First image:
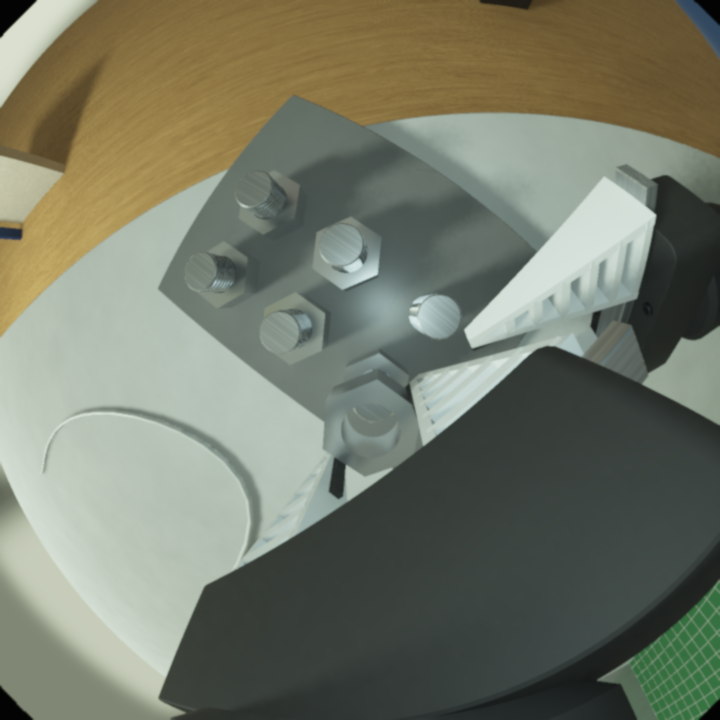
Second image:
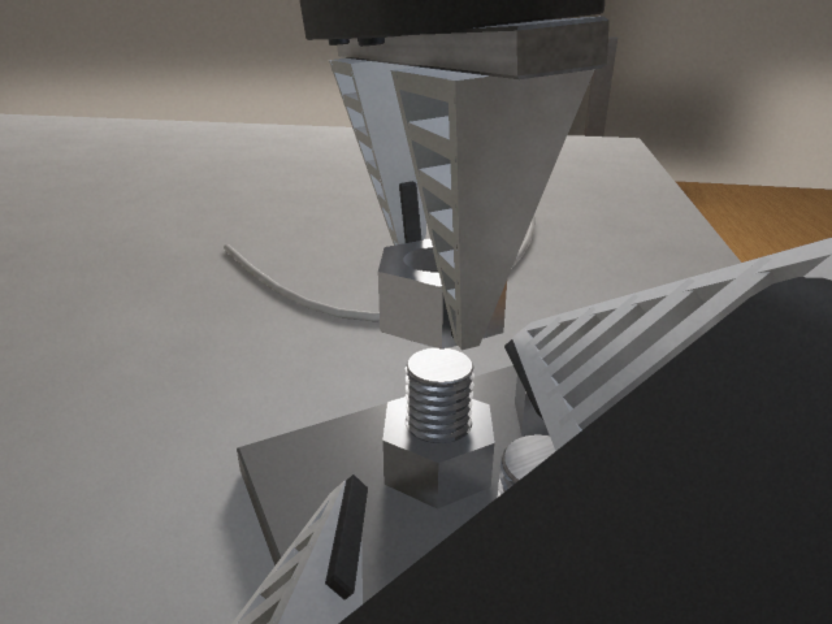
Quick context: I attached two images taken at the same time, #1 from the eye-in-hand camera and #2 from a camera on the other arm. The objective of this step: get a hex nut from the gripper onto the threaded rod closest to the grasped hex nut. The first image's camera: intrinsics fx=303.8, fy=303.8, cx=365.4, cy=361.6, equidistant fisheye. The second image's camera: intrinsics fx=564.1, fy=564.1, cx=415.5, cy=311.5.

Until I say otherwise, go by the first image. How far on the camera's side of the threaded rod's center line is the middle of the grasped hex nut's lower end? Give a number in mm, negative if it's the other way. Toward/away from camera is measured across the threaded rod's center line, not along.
0
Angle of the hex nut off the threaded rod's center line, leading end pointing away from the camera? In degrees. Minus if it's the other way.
-1
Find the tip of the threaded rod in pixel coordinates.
(373, 402)
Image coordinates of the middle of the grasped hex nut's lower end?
(372, 413)
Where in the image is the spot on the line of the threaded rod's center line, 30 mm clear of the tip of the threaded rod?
(371, 429)
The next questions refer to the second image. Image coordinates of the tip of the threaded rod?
(440, 363)
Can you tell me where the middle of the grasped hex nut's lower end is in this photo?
(441, 317)
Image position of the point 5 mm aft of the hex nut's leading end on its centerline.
(441, 300)
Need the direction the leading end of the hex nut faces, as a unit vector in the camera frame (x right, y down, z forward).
[0.00, 0.90, 0.43]
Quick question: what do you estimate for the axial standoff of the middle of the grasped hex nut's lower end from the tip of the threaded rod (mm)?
15
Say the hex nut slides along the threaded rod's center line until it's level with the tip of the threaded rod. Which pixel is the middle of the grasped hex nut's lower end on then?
(440, 363)
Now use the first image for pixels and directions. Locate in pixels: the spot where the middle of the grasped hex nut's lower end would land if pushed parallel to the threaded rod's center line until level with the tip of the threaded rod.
(373, 402)
